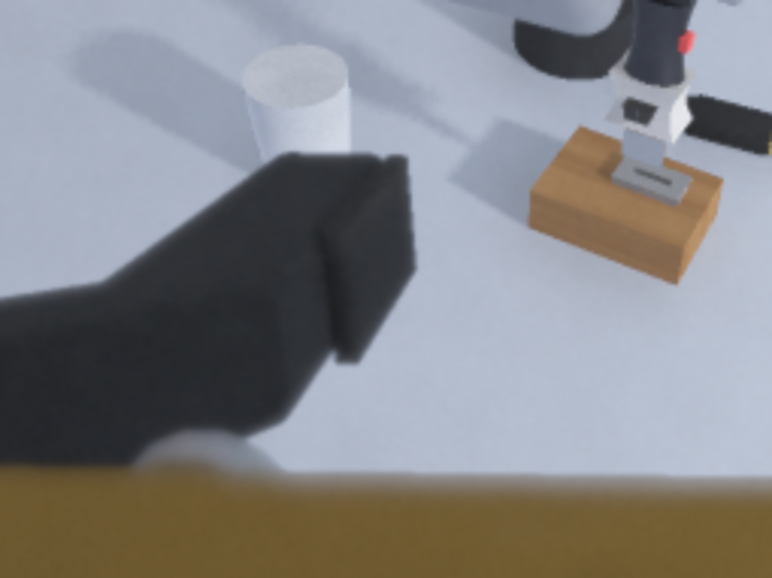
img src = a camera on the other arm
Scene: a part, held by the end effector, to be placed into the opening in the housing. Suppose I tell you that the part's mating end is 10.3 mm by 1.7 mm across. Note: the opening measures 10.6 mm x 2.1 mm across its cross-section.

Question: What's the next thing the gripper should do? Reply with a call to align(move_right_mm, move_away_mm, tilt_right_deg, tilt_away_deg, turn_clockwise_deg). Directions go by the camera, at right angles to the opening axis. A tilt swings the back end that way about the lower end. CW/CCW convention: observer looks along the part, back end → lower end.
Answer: align(2.9, 7.8, -1, -7, 0)
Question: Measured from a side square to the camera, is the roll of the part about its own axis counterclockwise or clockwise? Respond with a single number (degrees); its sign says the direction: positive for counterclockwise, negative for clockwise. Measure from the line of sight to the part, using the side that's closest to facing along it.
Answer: -19
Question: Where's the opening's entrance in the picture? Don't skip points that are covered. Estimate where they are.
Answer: [651, 176]
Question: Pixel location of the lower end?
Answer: [642, 159]
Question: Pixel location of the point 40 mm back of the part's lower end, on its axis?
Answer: [662, 15]
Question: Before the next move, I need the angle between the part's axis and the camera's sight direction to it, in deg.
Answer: 54°
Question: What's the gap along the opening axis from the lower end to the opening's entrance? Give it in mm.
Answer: 12.7 mm
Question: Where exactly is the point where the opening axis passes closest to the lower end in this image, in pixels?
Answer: [657, 139]
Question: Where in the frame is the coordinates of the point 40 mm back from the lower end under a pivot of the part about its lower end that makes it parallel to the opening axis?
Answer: [659, 27]
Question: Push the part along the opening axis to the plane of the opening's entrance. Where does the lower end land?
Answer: [637, 196]
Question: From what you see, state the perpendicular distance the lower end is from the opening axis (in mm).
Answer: 8.4 mm
